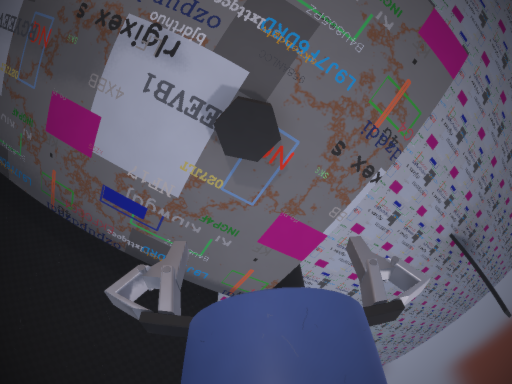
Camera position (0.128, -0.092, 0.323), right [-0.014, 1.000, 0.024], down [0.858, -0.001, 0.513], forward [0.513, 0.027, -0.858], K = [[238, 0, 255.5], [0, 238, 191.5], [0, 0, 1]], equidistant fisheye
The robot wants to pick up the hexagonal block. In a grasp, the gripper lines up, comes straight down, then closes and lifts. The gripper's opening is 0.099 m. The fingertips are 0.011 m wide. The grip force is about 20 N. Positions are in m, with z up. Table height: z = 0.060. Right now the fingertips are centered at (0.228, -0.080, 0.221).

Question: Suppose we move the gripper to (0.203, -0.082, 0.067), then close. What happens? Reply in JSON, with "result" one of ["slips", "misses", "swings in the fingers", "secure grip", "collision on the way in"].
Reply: {"result": "secure grip"}
